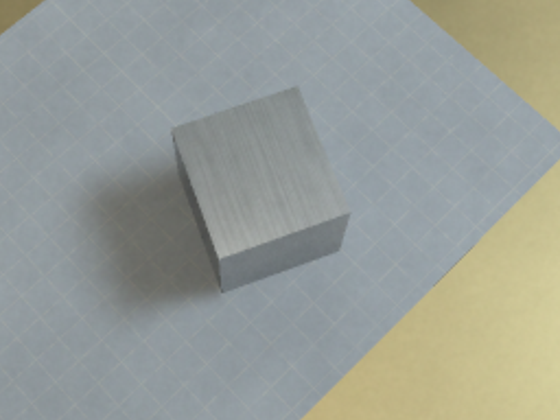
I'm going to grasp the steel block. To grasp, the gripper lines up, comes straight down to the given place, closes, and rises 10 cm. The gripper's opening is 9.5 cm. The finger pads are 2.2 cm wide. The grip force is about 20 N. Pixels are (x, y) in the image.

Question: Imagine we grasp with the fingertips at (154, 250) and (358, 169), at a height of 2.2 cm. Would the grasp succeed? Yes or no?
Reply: Yes
